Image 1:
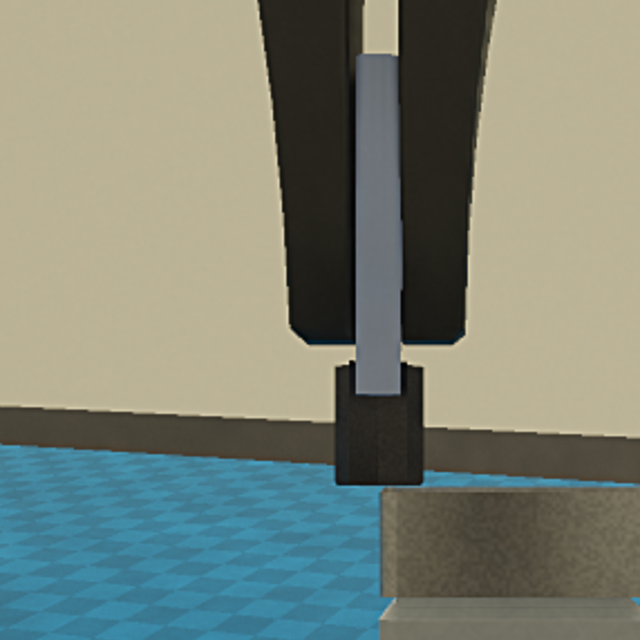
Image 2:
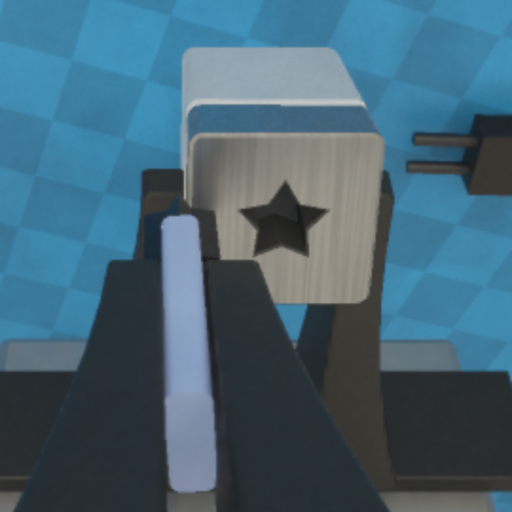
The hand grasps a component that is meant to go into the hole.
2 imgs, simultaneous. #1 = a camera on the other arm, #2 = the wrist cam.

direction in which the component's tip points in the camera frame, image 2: [0.00, -0.40, 0.92]
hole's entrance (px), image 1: x=512, y=486
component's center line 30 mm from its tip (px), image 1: x=379, y=155
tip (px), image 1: x=379, y=485
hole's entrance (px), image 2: x=282, y=223
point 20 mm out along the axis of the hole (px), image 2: x=307, y=321
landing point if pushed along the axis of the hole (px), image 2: x=180, y=221
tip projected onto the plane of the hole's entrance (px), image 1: x=379, y=486
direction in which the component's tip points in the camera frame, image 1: [0.00, 1.00, -0.01]
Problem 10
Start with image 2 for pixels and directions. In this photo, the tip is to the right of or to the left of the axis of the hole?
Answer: left
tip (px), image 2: x=180, y=222
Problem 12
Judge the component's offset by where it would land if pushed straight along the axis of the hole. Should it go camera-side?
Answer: No.
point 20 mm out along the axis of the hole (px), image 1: x=511, y=266
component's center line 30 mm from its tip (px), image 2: x=188, y=385
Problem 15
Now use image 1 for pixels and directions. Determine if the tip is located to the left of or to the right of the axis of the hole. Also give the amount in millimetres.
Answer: left, 12 mm
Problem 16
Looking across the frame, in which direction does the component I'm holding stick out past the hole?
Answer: To the left.
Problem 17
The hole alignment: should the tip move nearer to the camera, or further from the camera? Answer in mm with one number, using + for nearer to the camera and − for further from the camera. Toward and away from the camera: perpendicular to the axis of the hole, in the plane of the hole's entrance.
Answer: 1
